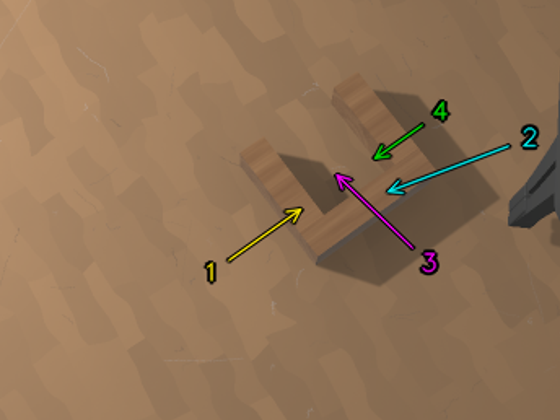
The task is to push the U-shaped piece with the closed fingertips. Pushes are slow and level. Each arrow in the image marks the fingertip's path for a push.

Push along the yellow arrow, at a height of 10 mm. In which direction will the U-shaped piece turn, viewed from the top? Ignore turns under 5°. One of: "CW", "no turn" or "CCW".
no turn
